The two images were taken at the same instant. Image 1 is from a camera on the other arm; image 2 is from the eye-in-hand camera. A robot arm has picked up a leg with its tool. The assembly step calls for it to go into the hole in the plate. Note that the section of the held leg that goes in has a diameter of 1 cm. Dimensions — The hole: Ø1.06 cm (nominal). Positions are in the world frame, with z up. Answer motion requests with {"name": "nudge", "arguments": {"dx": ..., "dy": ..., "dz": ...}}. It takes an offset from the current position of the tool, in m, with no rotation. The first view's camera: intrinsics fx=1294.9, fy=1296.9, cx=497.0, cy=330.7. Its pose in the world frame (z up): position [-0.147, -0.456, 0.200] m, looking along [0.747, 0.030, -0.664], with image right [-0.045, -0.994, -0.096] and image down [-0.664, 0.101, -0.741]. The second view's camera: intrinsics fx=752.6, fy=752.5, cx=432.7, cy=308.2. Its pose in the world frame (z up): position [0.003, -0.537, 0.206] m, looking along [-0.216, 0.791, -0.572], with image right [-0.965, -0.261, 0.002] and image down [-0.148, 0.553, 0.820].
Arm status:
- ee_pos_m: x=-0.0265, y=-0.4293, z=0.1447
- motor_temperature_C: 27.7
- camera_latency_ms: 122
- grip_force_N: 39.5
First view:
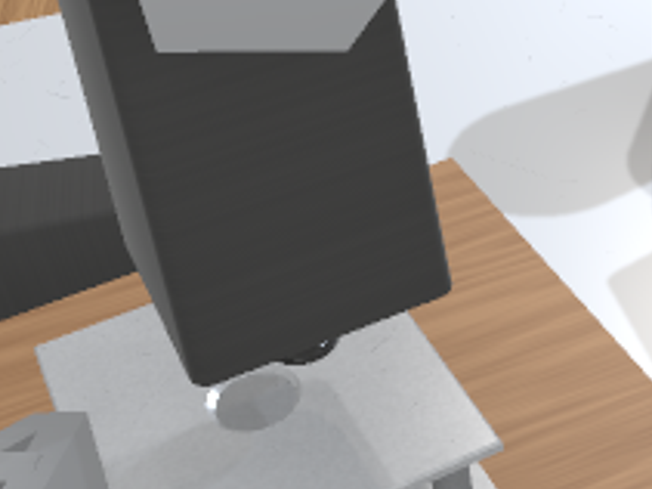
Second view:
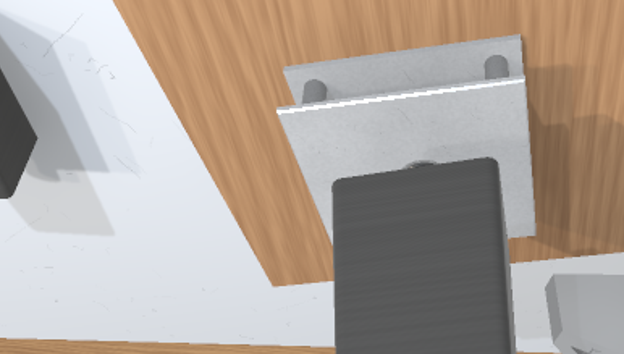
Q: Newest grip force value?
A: 39.5 N

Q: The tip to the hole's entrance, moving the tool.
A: {"name": "nudge", "arguments": {"dx": -0.0020, "dy": 0.0075, "dz": -0.0071}}
